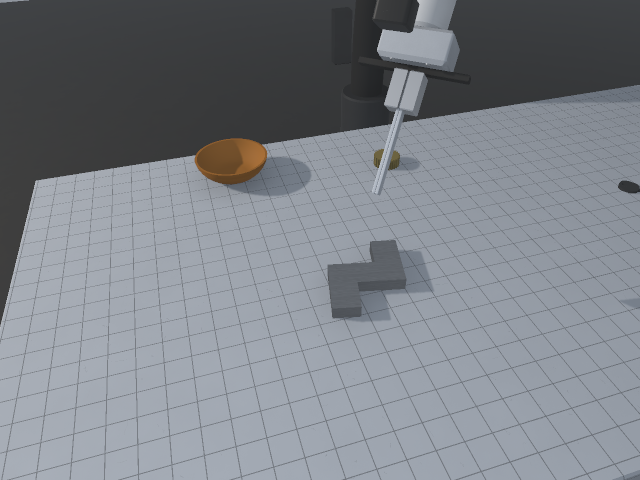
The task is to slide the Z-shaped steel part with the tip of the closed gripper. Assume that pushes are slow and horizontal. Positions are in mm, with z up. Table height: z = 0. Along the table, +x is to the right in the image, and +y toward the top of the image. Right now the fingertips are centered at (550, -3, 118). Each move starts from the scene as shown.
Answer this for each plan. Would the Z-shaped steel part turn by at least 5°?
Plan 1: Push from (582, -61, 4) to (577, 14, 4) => Yes.
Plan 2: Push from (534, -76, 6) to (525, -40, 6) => Yes.
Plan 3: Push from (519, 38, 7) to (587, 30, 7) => Yes.
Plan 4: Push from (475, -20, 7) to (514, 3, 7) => Yes.
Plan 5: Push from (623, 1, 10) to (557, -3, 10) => No.
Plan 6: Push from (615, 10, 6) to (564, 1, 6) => No.
